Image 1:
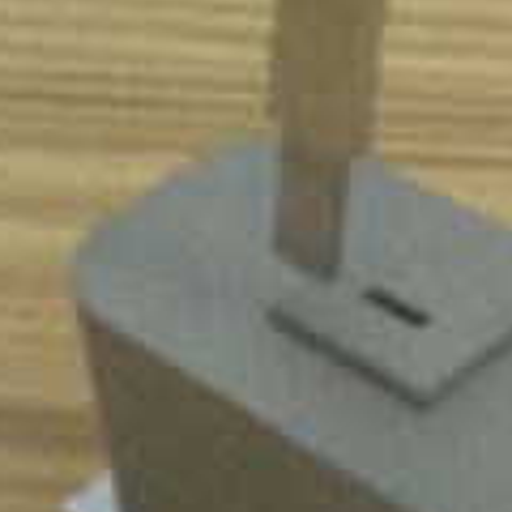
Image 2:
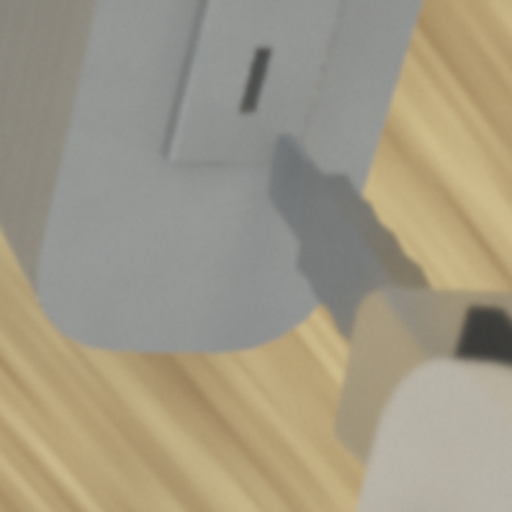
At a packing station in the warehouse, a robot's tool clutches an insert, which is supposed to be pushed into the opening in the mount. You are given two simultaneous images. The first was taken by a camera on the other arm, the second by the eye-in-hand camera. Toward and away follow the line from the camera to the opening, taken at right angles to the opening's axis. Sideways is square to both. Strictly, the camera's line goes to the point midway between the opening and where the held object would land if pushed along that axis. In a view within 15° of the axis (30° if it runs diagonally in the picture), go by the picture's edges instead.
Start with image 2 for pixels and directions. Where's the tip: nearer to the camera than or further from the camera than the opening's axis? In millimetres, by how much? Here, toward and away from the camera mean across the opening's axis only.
7.0 mm further
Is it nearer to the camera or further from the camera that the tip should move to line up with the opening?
nearer
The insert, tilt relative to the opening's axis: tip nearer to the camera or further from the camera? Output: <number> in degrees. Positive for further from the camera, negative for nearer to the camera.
10.1
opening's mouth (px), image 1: [395, 306]
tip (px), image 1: [304, 266]
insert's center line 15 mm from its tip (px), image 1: [319, 113]
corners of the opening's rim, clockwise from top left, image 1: [359, 294], [372, 285], [432, 318], [418, 327]
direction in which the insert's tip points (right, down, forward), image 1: [-0.01, 0.79, 0.61]
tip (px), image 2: [279, 164]
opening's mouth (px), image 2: [256, 82]
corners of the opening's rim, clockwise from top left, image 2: [257, 48], [273, 49], [255, 114], [239, 114]
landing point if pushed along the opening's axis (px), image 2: [268, 151]
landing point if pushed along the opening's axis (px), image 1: [307, 290]
